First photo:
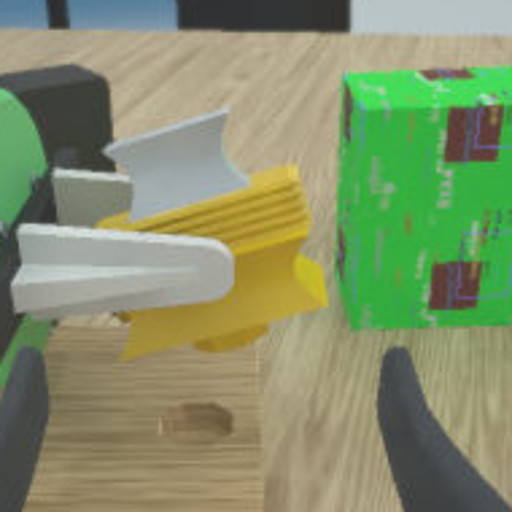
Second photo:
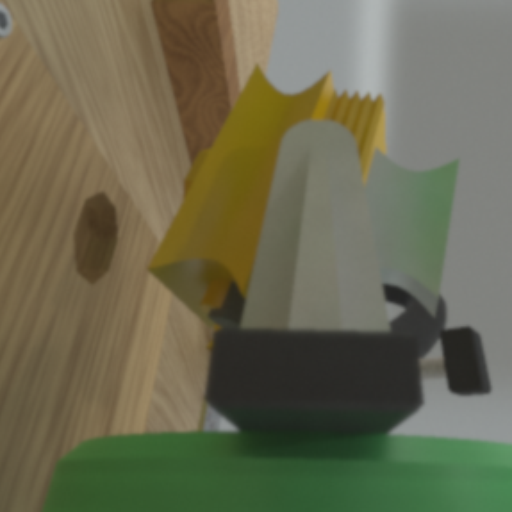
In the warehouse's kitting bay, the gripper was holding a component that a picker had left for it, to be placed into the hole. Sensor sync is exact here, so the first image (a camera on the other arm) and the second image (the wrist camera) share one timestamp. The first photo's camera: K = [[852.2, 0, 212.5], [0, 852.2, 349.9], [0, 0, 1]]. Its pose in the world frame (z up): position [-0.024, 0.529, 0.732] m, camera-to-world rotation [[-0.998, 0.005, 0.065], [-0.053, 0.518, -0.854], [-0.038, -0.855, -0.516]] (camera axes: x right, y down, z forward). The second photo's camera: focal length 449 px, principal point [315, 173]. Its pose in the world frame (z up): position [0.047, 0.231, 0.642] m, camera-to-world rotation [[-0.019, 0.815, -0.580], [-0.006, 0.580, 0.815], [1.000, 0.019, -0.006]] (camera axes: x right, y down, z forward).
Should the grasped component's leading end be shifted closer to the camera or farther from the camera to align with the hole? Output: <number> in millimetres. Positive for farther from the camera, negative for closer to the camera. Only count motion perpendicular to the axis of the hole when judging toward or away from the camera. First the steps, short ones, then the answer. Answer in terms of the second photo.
The second photo: tip at [206, 189], hole at [97, 237]
The first photo: tip at [233, 336], hole at [196, 423]
Let g be the gap along the axis, d the offset away from the second photo's camera, and s the offset downward in the second photo
s ≈ -12.3 mm
In the second photo it looks 23.4 mm out along the axis: 0.9 g + 0.43 d + 0.02 s = 23.4
In the first photo it looks 23.4 mm out along the axis: 0.81 g - 0.54 d - 0.24 s = 23.4
Solving: g = 25.8 mm, d = 0.9 mm
Answer: -0.9
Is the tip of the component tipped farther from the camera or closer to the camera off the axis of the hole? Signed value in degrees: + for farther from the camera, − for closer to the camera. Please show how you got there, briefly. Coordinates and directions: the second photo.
If it were straight, the component would be seen about 76° from end-on
It's seen about 61° from end-on
Its tail end leans 76 - 61 = 15° closer to the camera, so its tip points farther from the camera
Answer: 15
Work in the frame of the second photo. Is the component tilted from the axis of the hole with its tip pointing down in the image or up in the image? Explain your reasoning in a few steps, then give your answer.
Tip at [206, 189]
50 mm back along its center line: [407, 226]
If it were straight, that would be at [406, 193]
The difference has a component of 34.5 px down in the image
At about 4.29 px/mm, that's 34.5 / 4.29 = 8.0 mm
Its tail end leans asin(8.0 / 50) = 9° that way, so its tip points up in the image
Answer: Up
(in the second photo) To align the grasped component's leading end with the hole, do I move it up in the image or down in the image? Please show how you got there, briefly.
Tip at [206, 189], hole at [97, 237]
Gap along the axis ≈ 25.9 mm
Pushed straight in, it lands at [102, 187]
Its miss has a component of 50.1 px up in the image
Scale that way ≈ 4.06 px/mm
Offset = 50.1 / 4.06 = 12.3 mm
Answer: Down
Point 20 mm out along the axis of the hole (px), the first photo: [193, 364]
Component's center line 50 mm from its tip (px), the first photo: [177, 161]
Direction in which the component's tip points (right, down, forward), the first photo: [0.30, 0.89, 0.35]
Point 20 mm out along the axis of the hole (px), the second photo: [179, 238]
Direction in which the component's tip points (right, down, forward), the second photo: [-0.95, -0.15, 0.28]
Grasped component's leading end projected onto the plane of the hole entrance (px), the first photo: [235, 412]
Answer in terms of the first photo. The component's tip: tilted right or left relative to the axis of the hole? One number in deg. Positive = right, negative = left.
15
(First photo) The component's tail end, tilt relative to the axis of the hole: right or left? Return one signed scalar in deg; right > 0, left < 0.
-15
